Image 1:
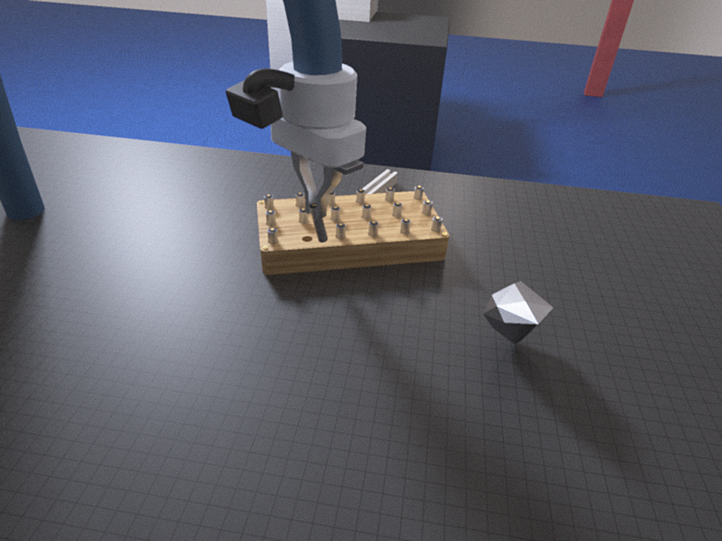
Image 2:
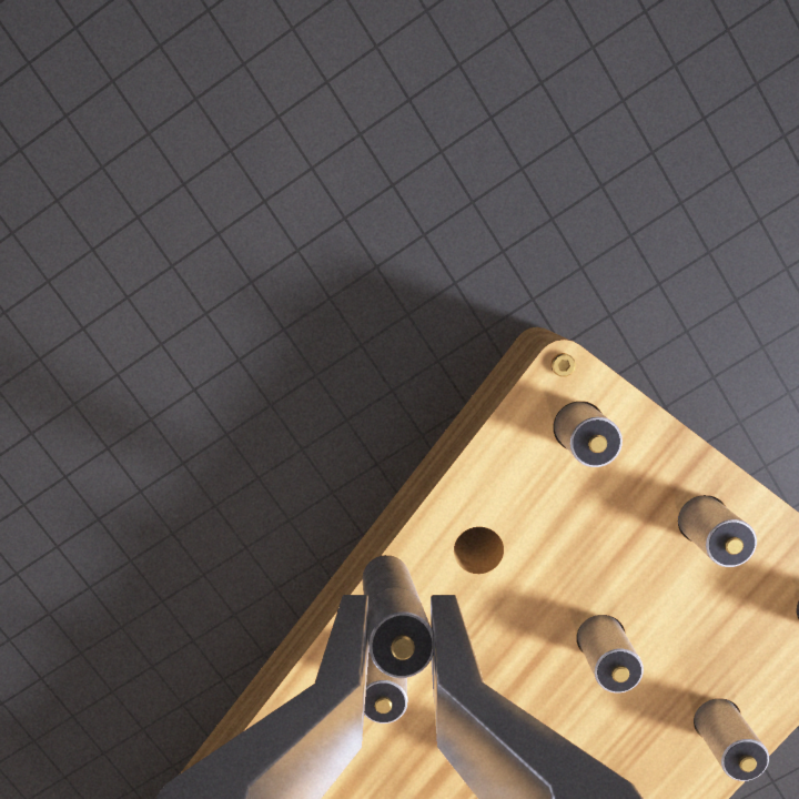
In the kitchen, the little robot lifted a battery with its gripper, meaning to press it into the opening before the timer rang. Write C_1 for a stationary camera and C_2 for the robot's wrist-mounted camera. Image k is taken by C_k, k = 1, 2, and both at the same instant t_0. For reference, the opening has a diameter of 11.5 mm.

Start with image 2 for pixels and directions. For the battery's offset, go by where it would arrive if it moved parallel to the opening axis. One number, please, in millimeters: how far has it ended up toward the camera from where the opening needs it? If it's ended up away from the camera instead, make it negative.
-1.2 mm
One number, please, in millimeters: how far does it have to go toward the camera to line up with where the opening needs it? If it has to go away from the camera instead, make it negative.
+1.2 mm
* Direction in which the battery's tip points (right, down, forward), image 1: [0.15, 0.73, 0.67]
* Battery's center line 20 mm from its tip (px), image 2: (392, 603)
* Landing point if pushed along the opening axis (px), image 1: (323, 245)
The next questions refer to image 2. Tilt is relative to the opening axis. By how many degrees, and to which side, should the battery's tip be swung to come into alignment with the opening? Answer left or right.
6 degrees, right
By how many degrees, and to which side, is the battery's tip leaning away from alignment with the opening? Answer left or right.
6 degrees, left
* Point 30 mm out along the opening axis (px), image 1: (306, 214)
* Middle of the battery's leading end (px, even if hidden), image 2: (386, 578)
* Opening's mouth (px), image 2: (478, 550)
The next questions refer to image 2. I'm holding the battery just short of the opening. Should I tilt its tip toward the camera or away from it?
Toward the camera.
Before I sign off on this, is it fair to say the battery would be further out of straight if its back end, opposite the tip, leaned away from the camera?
No
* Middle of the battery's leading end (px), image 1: (323, 239)
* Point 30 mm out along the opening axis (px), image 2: (495, 614)
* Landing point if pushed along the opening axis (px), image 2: (386, 564)
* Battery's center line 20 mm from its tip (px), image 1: (319, 224)
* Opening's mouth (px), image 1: (307, 238)
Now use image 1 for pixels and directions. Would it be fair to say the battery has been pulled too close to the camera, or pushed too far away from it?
pulled
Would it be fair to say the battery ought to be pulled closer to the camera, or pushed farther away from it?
pushed
